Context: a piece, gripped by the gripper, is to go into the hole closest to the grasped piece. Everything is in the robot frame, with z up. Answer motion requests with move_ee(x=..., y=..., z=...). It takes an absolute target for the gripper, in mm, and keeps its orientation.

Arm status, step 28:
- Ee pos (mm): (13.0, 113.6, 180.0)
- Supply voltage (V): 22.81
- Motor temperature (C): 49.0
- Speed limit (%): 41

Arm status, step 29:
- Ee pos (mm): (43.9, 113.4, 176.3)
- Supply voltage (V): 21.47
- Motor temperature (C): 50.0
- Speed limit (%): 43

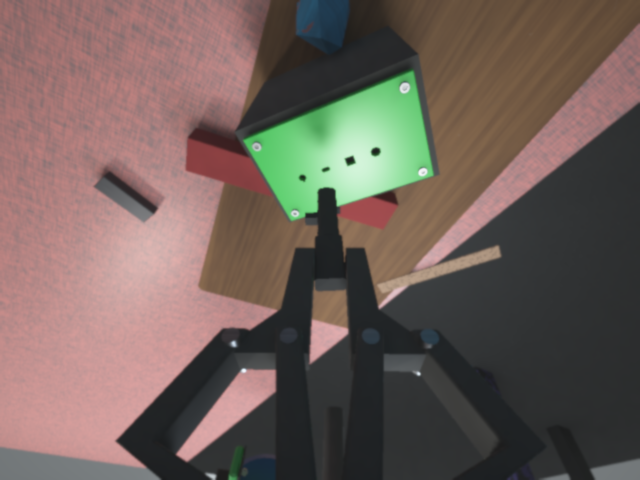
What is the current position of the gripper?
(43.9, 113.4, 176.3)

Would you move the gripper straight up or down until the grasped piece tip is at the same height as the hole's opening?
move_ee(x=43.9, y=113.4, z=151.3)

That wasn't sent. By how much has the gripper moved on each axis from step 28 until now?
(30.9, -0.2, -3.7)
